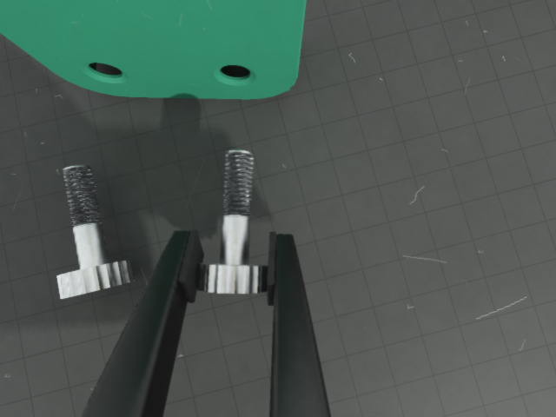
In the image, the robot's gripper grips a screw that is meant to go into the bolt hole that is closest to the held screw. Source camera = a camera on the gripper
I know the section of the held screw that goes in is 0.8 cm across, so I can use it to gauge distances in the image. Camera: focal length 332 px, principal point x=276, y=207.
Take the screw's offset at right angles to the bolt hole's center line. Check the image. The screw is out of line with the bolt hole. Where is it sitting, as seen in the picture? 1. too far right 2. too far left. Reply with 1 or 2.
1
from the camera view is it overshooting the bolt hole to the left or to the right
to the right
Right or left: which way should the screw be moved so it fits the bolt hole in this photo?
left
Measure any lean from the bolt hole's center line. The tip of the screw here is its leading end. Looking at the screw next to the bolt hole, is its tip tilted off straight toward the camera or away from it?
Its tip is tilted off away from the camera.
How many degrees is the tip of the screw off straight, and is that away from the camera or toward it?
3°, away from the camera
